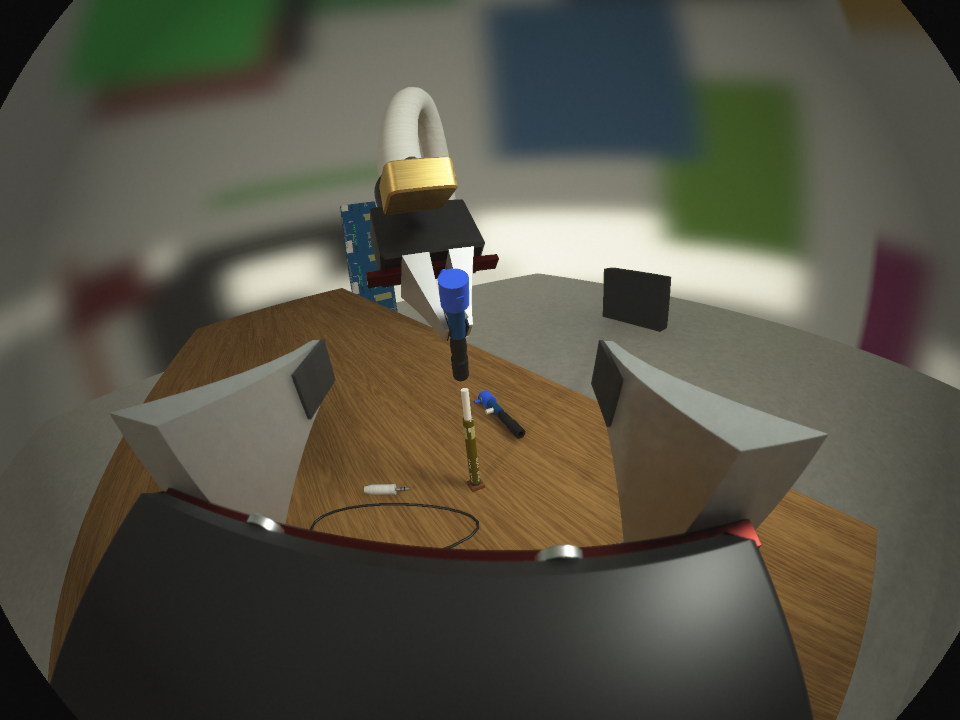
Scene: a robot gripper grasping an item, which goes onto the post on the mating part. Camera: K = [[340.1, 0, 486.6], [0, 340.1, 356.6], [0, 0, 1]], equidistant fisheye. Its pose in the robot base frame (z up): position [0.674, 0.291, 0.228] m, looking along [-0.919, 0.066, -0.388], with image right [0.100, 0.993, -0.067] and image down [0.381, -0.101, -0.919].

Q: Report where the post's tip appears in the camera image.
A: (464, 389)

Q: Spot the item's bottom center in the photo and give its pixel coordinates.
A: (460, 374)

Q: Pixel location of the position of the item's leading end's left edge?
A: (452, 375)

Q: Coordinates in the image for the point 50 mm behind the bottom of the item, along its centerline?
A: (457, 333)

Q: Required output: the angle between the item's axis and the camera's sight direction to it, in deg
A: 33 degrees

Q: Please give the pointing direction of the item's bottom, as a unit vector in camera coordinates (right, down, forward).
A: [-0.02, 0.59, 0.81]

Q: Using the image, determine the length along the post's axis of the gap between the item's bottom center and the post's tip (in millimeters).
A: 11.0 mm

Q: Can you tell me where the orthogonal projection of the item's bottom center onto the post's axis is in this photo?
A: (463, 377)

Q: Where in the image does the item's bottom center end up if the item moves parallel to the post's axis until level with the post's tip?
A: (462, 387)

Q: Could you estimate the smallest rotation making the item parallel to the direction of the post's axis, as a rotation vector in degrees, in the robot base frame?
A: [1, -31, 0]

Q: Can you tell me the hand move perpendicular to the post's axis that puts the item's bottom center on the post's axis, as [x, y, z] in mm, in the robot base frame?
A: [4.7, 1.6, 0.0]

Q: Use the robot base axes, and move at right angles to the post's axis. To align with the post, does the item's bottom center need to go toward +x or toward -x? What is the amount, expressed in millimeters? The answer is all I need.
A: +x, 4.7 mm

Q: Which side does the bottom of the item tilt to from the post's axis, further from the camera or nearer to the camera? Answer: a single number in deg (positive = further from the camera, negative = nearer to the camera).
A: 31

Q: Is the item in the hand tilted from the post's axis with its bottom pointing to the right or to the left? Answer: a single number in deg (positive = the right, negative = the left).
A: -1
